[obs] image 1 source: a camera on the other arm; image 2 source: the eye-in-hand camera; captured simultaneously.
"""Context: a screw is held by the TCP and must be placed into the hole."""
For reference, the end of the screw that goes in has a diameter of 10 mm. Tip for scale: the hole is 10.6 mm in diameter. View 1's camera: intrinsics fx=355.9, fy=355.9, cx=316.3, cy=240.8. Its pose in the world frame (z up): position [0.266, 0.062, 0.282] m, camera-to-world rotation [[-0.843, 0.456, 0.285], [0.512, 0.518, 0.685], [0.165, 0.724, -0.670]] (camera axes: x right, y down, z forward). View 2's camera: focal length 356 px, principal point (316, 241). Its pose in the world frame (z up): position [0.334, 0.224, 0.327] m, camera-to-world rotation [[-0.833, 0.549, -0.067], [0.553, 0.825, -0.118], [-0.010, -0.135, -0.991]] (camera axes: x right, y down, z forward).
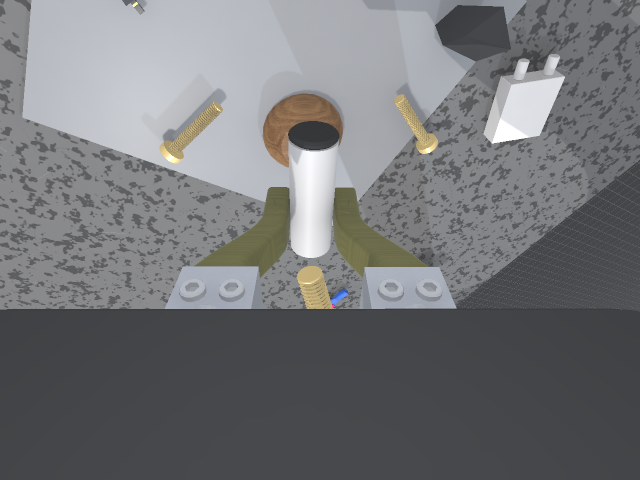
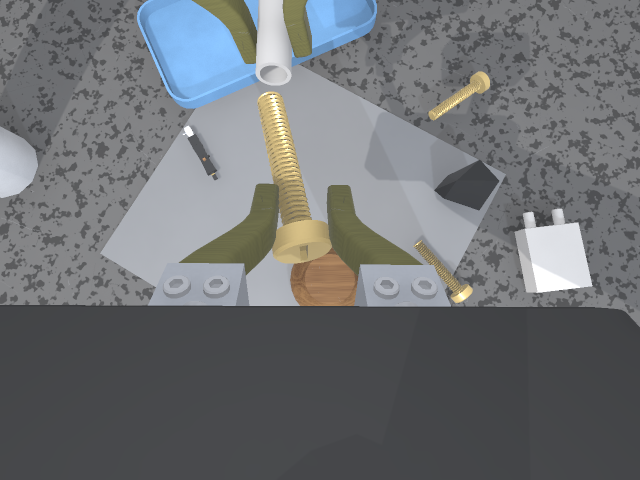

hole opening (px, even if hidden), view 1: (310, 243)
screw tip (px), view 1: (309, 273)
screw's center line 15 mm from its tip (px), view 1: (318, 302)
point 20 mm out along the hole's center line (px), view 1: (309, 280)
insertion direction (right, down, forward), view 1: [0.03, -0.72, -0.69]
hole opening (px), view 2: (273, 74)
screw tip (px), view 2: (270, 100)
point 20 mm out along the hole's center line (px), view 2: (272, 122)
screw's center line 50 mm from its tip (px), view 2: (296, 219)
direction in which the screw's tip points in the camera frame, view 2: [-0.22, -0.91, 0.36]
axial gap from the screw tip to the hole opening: 12.8 mm
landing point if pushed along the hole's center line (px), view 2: (271, 70)
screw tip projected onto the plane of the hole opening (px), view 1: (309, 249)
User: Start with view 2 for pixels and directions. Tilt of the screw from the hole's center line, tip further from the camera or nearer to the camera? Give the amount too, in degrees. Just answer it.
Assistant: further, 12 degrees
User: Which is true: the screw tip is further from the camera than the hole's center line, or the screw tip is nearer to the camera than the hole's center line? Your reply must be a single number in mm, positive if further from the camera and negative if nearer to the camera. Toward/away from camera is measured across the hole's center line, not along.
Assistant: -2.5
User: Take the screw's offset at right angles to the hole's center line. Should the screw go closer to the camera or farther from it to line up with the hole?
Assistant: Farther
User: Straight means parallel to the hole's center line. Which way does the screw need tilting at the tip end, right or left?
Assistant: Right
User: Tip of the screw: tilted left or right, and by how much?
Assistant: Left by 11°
